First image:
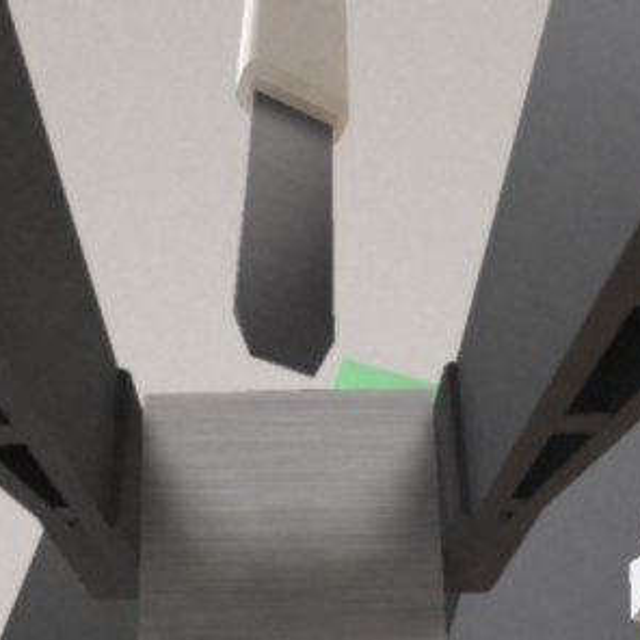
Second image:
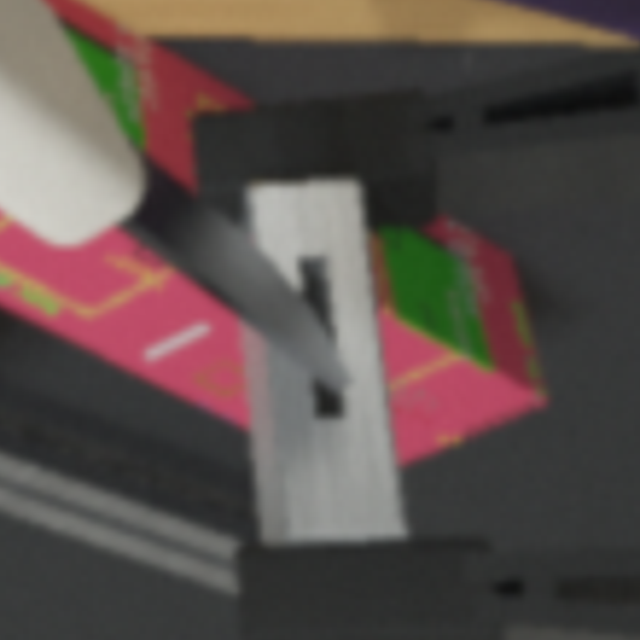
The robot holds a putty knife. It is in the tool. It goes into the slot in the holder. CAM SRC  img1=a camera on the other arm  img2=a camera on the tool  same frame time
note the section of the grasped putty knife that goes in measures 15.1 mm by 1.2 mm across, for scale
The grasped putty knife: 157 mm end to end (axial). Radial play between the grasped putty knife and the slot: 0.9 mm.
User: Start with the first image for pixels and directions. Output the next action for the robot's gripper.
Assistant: Swing the putty knife's tail end 20° nearer to the camera, pivoting on its tip. Roll it 23° clockwise, as seen from its tail end. Shift the putty knife 2.3 mm to the right. Then guide it straight in.
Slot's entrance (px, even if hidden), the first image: (300, 409)
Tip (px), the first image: (283, 365)
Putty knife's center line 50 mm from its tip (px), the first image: (290, 164)
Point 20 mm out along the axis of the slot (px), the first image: (297, 276)
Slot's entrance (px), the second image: (321, 335)
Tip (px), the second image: (327, 342)
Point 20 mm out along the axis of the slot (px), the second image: (333, 283)
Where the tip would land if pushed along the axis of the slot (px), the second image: (323, 357)
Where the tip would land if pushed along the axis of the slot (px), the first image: (283, 409)
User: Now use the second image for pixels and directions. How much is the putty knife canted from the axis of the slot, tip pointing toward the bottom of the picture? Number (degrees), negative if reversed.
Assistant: 3
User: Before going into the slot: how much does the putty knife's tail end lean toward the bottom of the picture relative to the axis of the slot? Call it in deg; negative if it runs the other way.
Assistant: -3
